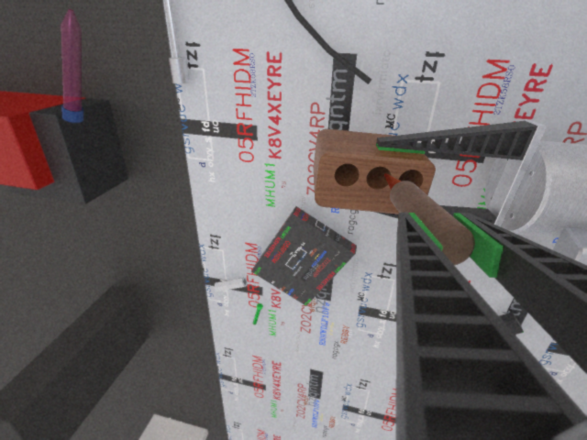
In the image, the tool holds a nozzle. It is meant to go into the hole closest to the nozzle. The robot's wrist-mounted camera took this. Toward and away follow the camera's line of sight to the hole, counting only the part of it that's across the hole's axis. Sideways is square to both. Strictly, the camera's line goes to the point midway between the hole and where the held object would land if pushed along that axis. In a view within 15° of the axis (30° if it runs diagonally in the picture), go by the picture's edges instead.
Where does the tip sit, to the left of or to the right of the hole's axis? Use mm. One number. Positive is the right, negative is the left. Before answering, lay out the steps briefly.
Tip at (385, 174), hole at (378, 178)
Gap along the axis ≈ 0.6 mm
Pushed straight in, it lands at (385, 174)
Its miss has a component of 7.9 px to the right
Scale that way ≈ 1.51 px/mm
Offset = 7.9 / 1.51 = 5.2 mm
Answer: 5.2
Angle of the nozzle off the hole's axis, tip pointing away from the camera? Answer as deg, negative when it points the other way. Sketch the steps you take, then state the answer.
Tip at (385, 174)
50 mm back along its center line: (402, 192)
If it were straight, that would be at (404, 208)
The difference has a component of 14.7 px nearer to the camera
At about 1.57 px/mm, that's 14.7 / 1.57 = 9.4 mm
Its back end leans asin(9.4 / 50) = 11° that way, so its tip points further from the camera
Answer: 11
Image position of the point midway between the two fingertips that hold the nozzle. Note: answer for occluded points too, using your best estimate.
(432, 225)
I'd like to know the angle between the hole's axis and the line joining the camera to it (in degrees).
25
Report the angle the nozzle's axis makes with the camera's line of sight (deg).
15
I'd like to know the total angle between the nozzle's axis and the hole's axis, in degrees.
11
